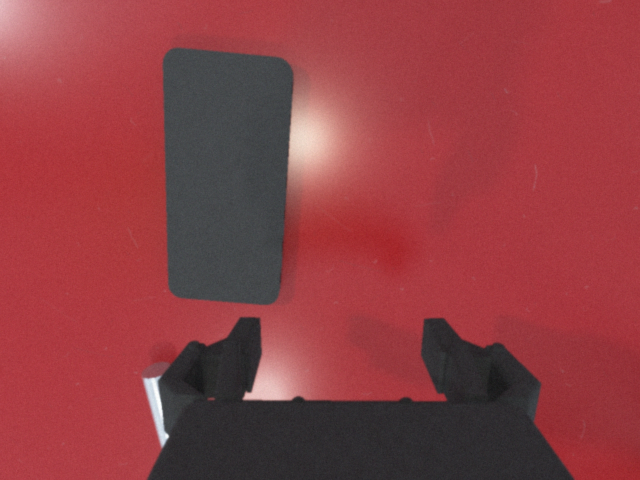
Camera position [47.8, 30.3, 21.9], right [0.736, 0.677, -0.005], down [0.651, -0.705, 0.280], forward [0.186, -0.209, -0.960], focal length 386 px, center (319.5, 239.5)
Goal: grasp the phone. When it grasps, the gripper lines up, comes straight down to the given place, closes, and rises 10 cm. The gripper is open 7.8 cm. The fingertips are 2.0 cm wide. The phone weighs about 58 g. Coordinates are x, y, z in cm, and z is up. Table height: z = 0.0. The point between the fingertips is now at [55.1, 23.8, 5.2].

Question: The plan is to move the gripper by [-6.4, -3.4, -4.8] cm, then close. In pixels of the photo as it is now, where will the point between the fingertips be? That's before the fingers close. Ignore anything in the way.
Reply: [220, 266]

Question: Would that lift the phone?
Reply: Yes

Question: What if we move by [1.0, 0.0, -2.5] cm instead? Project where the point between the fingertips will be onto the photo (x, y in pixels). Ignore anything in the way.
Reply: [352, 323]

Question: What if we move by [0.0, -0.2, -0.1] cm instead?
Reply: [339, 337]

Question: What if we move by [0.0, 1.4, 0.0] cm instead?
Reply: [362, 316]

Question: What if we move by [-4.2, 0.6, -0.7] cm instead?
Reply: [286, 267]

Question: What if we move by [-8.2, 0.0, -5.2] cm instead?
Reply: [234, 203]

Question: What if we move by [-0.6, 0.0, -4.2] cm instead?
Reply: [330, 292]

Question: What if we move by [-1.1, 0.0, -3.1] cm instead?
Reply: [324, 295]
